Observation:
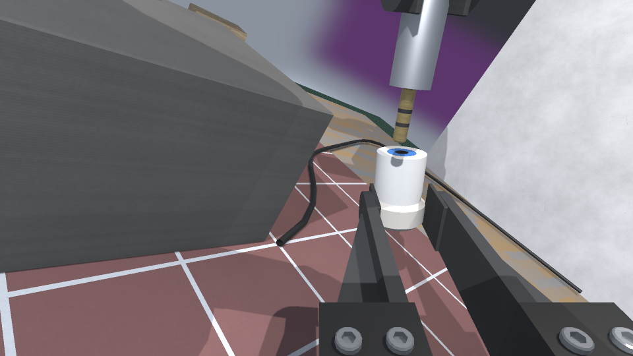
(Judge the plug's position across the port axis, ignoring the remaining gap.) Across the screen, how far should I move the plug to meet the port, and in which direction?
1.1 mm to the right

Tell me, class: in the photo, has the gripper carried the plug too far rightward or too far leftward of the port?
It has carried it too far leftward.

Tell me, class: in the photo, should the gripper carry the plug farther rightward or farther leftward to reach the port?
It should carry it farther rightward.

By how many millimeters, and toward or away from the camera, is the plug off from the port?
16.4 mm toward the camera.

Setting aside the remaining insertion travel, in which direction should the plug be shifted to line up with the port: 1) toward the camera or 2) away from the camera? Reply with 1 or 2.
2

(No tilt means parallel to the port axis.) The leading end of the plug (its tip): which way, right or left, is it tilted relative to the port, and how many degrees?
Left, 5°
